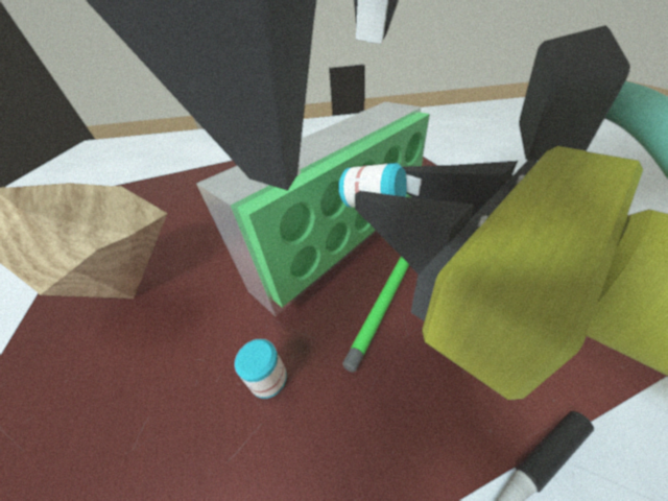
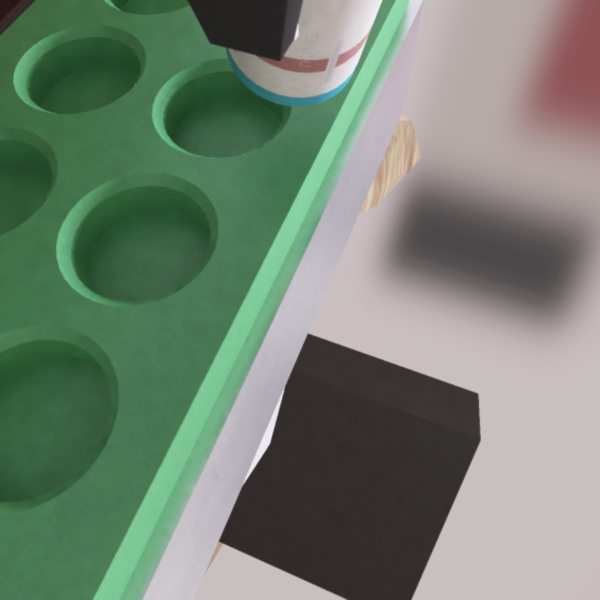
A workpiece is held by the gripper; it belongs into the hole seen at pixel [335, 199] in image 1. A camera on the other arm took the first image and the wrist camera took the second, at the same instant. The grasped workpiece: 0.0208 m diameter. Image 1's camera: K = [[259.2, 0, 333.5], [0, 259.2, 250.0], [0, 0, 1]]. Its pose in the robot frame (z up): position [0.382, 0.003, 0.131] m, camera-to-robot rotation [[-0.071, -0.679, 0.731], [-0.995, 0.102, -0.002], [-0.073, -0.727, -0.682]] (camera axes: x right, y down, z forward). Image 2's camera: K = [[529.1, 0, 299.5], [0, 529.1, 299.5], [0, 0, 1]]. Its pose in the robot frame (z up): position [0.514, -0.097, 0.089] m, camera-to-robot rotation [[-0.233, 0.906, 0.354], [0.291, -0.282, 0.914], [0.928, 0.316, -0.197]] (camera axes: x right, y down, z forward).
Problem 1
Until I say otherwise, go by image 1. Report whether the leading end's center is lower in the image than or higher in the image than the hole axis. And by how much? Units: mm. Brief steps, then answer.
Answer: Leading end at (347, 188), hole at (335, 199)
Gap along the axis ≈ 12.6 mm
Pushed straight in, it lands at (331, 181)
Its miss has a component of 15.3 px up in the image
Scale that way ≈ 1.71 px/mm
Offset = 15.3 / 1.71 = 8.9 mm
Answer: Higher, 8.9 mm
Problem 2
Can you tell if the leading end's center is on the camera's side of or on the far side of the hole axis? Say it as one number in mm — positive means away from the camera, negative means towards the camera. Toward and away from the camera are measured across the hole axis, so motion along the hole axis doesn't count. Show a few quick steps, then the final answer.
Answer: Image 1: leading end at (347, 188), hole at (335, 199)
Image 2: leading end at (290, 53), hole at (222, 105)
Let g be the gap along the axis, d the offset away from image 1's camera, and s the offset downward in image 1
s ≈ -8.9 mm
In image 1 it looks 3.7 mm out along the axis: 0.8 g + 0.6 d + 0.02 s = 3.7
In image 2 it looks 12.4 mm across the axis (right is positive): -0.96 d - 0.29 s = 12.4
Solving: g = 12.5 mm, d = -10.2 mm
Answer: -10.2
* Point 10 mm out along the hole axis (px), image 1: (347, 205)
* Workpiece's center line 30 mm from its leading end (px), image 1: (399, 185)
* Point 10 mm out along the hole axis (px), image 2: (212, 58)
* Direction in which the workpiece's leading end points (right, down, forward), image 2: [-0.14, 0.19, 0.97]
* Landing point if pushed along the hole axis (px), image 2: (293, 115)
